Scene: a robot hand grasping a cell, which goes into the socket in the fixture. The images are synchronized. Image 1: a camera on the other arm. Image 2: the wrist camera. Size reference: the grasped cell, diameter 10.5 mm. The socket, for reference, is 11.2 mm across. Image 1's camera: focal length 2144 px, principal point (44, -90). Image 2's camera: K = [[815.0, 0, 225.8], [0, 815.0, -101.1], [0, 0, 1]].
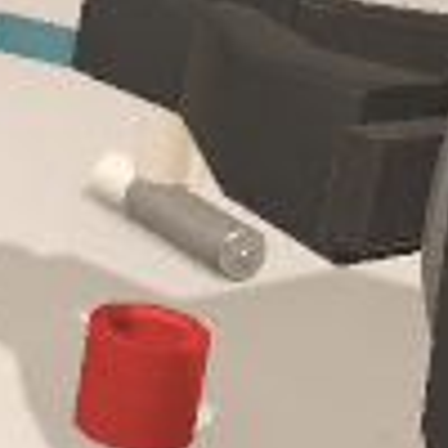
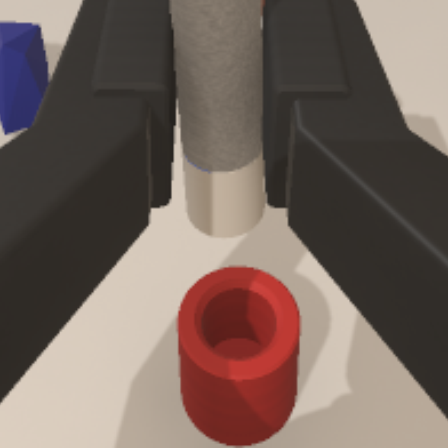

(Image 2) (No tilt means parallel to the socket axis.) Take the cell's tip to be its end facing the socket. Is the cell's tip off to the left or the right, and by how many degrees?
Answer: The right, 2°

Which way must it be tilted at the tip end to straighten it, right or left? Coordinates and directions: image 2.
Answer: left

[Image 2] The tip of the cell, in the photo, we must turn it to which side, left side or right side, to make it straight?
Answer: left

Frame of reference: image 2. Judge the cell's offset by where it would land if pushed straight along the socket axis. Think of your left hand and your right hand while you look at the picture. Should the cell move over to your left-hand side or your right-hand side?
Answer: It should move over to the right-hand side.
